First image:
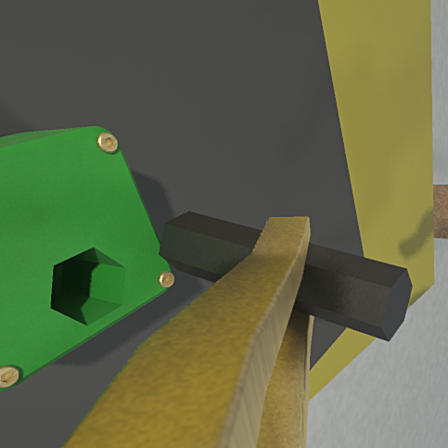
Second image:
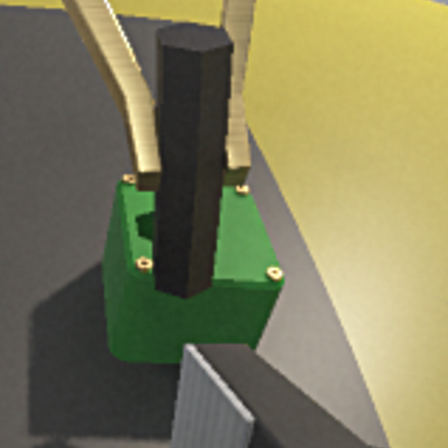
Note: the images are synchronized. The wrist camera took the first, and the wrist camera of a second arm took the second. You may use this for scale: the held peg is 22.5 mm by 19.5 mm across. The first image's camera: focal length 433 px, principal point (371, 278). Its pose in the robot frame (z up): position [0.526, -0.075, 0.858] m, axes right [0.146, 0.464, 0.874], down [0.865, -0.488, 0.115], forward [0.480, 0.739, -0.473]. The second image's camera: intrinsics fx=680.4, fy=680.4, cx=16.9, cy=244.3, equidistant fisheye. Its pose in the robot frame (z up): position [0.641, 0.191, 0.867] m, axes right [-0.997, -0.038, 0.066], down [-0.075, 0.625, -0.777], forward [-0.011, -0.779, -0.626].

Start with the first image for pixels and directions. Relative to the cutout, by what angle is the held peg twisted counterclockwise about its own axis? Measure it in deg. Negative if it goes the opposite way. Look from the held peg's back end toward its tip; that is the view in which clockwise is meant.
0

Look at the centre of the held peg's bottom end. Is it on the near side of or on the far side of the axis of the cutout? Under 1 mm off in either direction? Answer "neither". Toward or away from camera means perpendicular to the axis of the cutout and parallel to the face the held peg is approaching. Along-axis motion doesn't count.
far side

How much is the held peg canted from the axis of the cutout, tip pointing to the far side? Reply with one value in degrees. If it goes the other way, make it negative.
-6

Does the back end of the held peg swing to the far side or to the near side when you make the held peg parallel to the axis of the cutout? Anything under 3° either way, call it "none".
near side

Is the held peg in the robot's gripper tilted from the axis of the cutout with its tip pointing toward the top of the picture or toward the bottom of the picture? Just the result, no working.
up
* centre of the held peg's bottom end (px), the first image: (183, 240)
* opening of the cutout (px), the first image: (90, 286)
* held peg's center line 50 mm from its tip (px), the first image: (294, 274)
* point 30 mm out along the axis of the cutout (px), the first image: (150, 299)
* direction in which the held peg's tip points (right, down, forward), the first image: [-0.89, -0.25, 0.38]
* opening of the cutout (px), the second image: (164, 228)
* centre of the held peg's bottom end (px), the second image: (181, 277)
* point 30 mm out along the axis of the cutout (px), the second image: (180, 162)
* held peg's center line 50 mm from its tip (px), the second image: (189, 152)
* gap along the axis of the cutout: 0.005 m
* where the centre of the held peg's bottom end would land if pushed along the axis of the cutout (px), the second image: (178, 287)
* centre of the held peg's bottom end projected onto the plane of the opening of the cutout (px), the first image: (174, 239)

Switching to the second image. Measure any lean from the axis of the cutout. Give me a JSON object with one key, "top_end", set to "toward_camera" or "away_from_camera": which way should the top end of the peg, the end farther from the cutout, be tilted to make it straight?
{"top_end": "away_from_camera"}

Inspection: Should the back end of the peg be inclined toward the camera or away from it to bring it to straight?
The back end should be inclined 3° away from the camera.

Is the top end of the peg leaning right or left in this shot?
Left.

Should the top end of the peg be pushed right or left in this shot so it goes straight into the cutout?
Right.
